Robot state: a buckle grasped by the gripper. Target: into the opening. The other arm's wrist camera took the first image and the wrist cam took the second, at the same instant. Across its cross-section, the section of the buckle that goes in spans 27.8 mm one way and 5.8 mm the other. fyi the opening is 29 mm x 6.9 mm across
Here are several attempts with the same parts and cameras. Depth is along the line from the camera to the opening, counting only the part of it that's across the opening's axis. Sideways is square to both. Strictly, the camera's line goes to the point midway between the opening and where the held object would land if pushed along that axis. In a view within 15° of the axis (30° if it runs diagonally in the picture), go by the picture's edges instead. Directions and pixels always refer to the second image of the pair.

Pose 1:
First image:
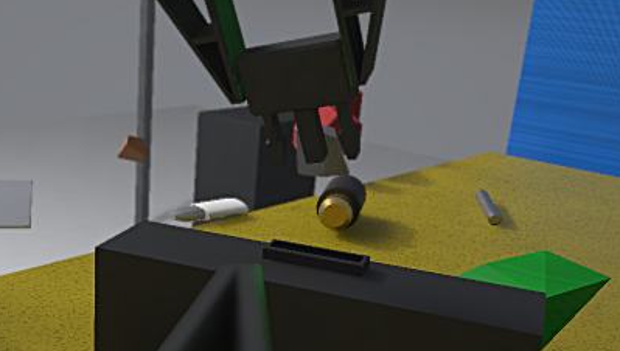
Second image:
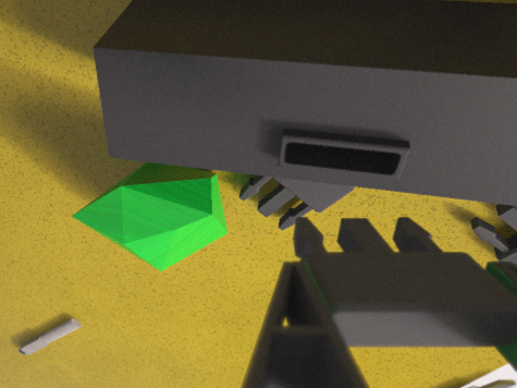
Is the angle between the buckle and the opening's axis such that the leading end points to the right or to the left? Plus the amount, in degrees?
left, 17°
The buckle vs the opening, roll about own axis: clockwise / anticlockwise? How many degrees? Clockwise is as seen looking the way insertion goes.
0°
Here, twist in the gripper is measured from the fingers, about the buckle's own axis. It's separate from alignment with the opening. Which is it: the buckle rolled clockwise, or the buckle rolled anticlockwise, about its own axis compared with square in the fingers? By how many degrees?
0°
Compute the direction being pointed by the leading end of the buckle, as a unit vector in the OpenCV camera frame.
[0.00, -0.50, 0.87]

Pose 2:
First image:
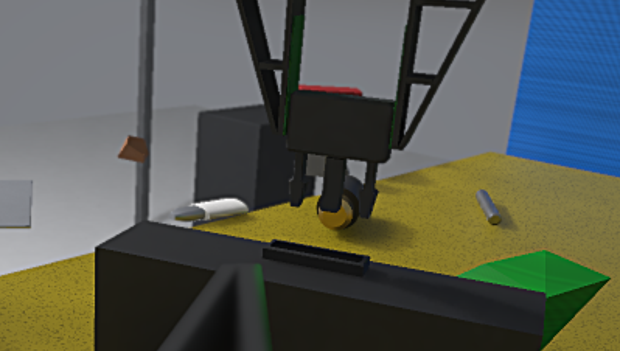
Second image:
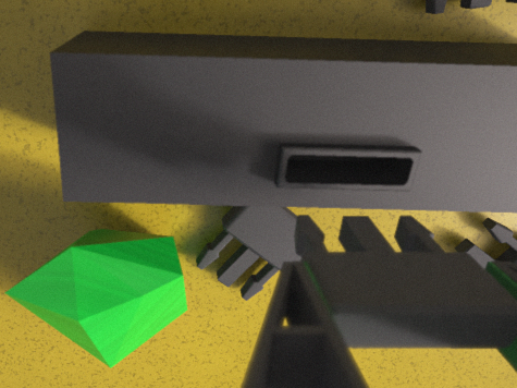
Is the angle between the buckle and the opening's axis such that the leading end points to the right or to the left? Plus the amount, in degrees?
0°
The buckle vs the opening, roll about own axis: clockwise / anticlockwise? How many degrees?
anticlockwise, 2°
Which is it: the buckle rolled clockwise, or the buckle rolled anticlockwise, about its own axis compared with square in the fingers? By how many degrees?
0°
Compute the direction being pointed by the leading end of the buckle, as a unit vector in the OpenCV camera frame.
[0.01, -0.52, 0.85]

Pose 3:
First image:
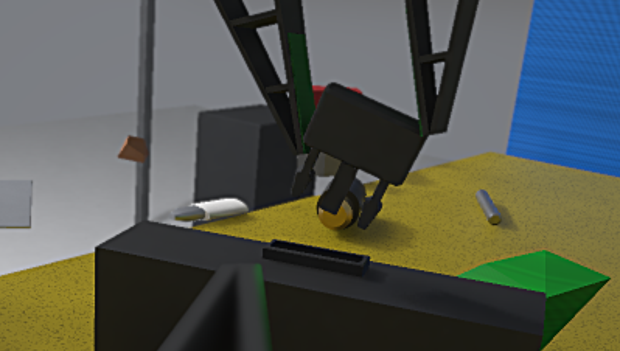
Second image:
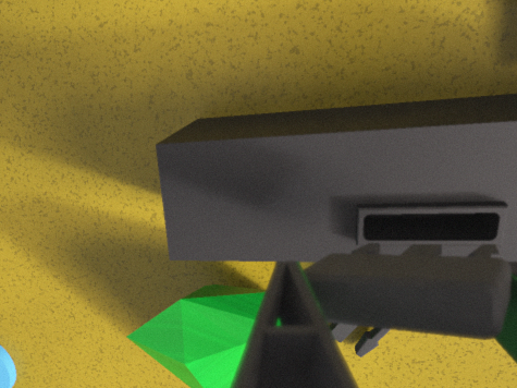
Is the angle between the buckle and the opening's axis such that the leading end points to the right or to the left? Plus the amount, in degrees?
right, 14°
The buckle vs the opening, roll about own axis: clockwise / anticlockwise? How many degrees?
anticlockwise, 5°
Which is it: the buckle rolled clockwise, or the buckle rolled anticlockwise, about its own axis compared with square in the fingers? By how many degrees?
anticlockwise, 8°
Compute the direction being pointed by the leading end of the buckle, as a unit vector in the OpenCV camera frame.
[0.61, -0.22, 0.76]

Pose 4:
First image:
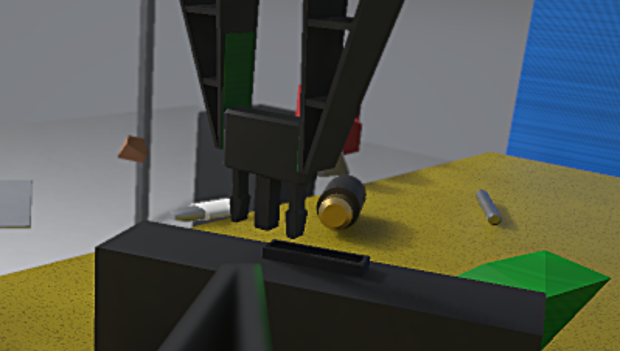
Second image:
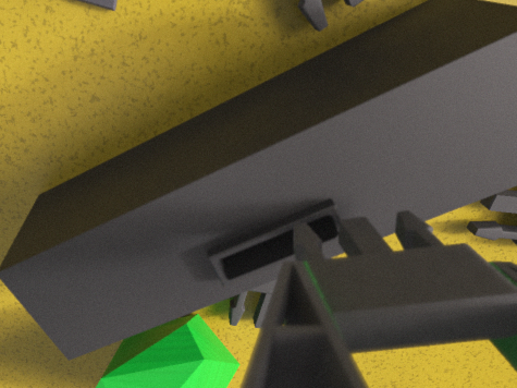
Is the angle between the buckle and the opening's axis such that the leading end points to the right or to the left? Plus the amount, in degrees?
left, 2°
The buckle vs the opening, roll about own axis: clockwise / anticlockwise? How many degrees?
clockwise, 19°
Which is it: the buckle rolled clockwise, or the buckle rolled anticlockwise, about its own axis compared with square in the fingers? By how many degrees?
anticlockwise, 8°
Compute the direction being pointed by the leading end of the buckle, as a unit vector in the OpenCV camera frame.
[0.00, -0.50, 0.87]
